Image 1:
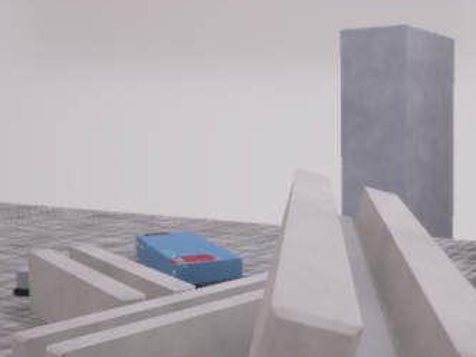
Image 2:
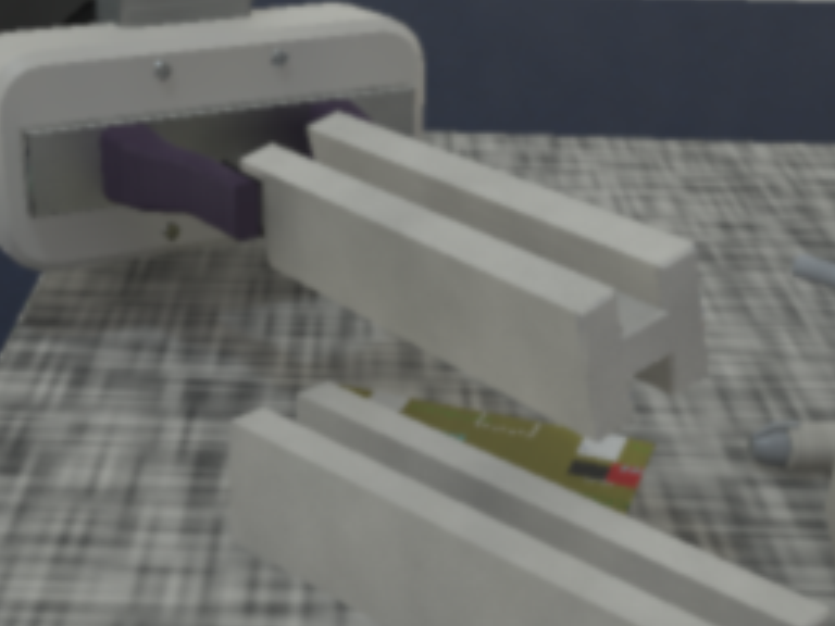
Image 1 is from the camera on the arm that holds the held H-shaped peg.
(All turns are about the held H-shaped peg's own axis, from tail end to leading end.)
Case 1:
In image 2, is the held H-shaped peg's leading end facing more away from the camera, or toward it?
Toward

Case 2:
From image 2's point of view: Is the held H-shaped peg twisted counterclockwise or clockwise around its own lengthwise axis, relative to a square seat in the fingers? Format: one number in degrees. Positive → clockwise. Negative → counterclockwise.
-16

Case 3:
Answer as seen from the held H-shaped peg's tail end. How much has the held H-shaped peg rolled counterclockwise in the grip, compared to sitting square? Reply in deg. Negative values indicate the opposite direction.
-16
